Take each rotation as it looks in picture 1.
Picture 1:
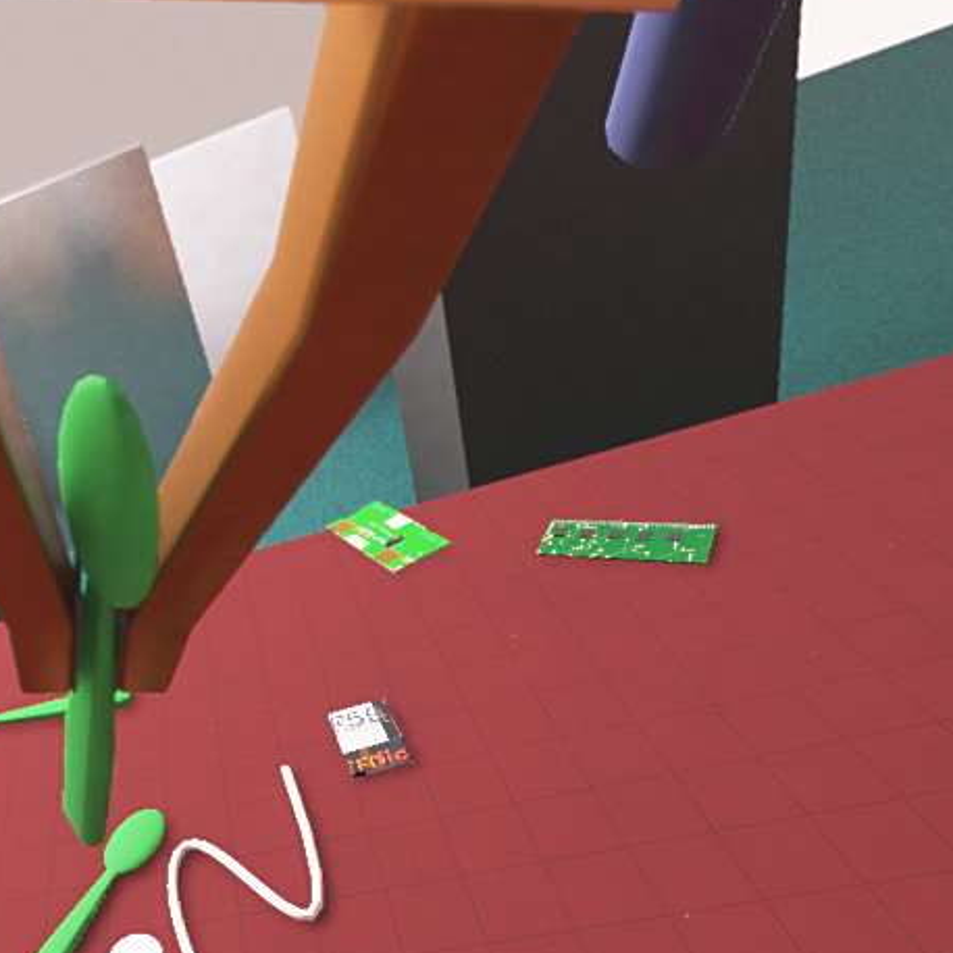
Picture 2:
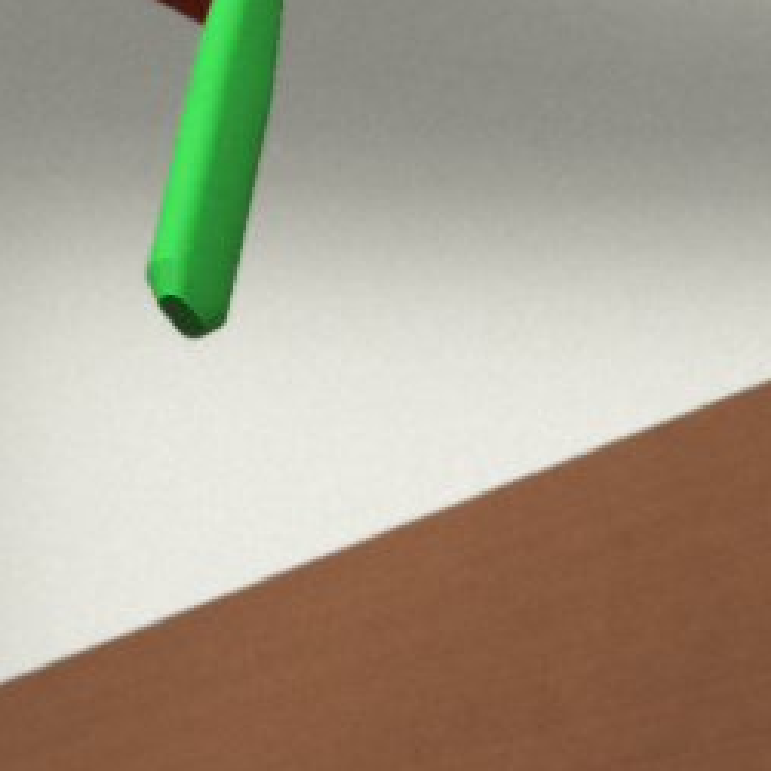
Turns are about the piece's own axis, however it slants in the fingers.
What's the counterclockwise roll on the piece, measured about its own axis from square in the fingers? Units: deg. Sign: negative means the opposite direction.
28
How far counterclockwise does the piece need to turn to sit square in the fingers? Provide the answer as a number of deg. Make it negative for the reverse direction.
-28
